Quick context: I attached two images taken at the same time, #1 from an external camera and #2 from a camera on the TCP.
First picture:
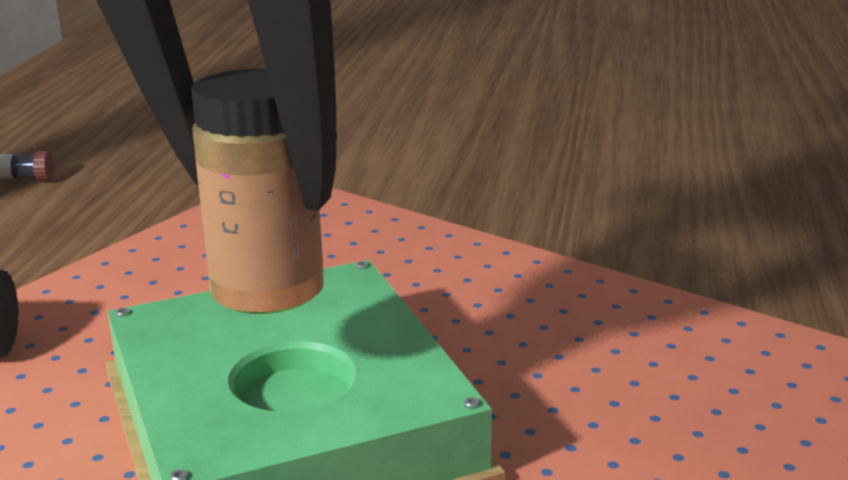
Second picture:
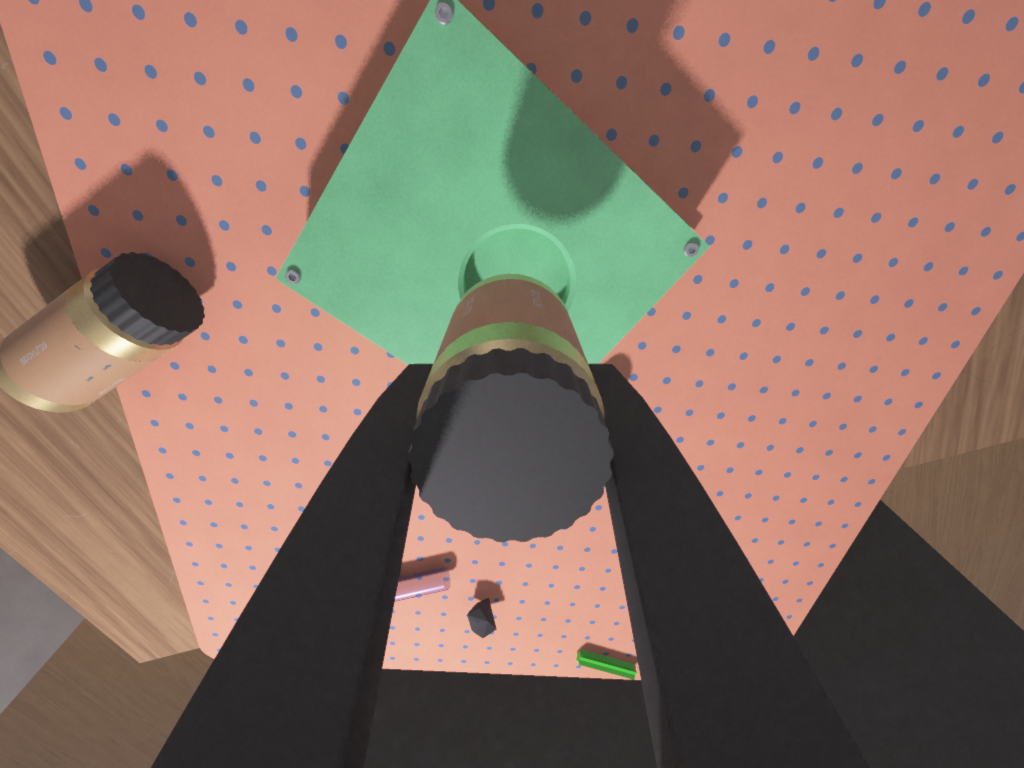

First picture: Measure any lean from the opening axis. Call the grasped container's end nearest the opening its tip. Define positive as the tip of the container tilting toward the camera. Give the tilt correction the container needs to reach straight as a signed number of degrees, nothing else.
-2.2

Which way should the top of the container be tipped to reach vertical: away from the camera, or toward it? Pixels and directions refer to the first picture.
toward

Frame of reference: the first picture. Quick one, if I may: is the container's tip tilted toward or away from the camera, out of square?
Toward

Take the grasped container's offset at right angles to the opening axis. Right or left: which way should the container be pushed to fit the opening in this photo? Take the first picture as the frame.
It should be pushed to the right.

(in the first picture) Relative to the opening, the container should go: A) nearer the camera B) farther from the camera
B
